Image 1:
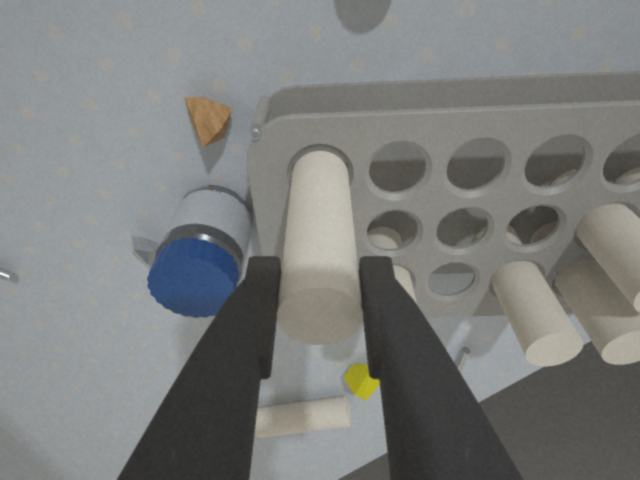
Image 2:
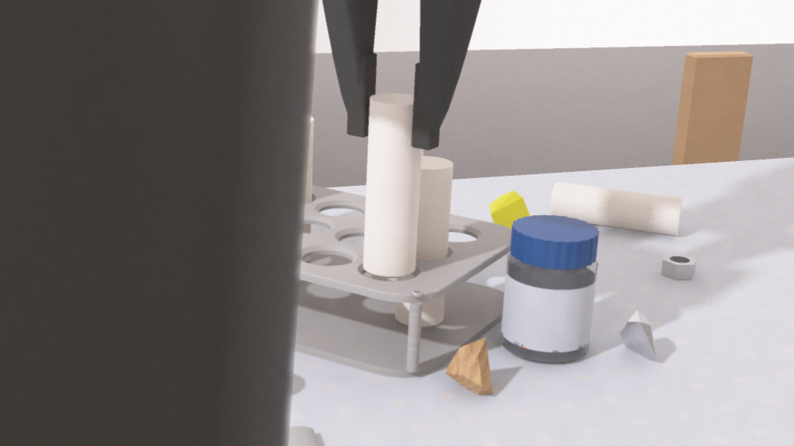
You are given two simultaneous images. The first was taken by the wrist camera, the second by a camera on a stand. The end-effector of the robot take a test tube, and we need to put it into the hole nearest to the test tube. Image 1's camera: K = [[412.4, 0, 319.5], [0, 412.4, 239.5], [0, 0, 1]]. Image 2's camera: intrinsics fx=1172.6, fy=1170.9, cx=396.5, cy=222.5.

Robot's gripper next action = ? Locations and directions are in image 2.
It's lined up and straight, so push it straight in.

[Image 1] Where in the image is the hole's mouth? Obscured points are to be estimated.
(320, 174)

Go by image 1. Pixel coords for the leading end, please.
(320, 175)

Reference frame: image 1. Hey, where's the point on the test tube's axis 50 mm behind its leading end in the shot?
(320, 258)

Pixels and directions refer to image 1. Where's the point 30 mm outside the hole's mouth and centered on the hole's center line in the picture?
(320, 219)

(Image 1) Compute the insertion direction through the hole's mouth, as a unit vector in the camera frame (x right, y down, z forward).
[0.00, -0.62, 0.79]

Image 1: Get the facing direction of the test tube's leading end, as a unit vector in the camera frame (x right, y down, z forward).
[0.00, -0.62, 0.79]

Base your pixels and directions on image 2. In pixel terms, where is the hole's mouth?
(388, 270)

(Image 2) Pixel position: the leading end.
(389, 269)

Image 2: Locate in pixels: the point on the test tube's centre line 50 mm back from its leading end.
(394, 154)

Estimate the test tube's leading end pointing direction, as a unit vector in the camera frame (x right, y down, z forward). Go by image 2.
[-0.05, 0.95, 0.31]

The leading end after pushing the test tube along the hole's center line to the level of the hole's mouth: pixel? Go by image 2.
(389, 269)

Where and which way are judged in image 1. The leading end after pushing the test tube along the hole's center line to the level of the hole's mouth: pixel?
(320, 175)

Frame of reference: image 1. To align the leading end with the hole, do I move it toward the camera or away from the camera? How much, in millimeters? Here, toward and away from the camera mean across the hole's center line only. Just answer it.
toward, 0.1 mm
